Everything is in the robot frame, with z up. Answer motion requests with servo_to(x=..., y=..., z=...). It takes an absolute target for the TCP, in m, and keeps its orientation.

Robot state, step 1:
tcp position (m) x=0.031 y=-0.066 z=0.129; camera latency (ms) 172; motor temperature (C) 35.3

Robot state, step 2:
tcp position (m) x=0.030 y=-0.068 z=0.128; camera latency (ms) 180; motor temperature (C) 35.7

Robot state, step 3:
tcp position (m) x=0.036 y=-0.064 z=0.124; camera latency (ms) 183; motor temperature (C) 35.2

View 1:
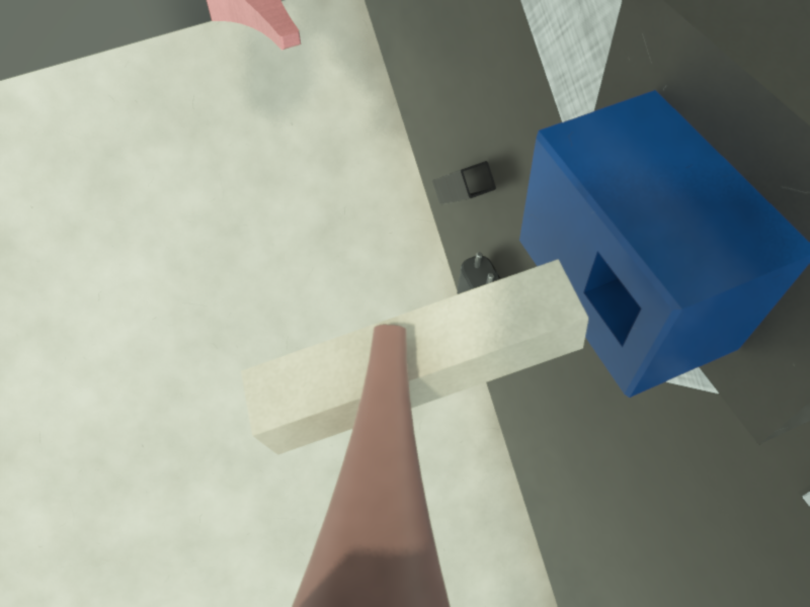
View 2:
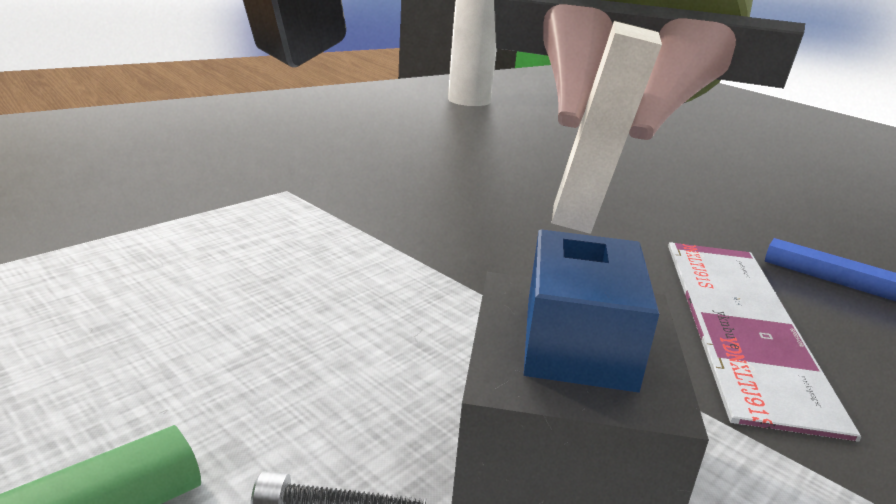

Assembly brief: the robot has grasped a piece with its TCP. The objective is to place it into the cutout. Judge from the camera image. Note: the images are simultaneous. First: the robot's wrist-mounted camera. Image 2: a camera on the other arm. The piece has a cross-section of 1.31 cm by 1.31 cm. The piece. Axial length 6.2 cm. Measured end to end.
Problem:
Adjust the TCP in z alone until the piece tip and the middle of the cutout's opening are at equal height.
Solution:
servo_to(x=0.036, y=-0.064, z=0.113)
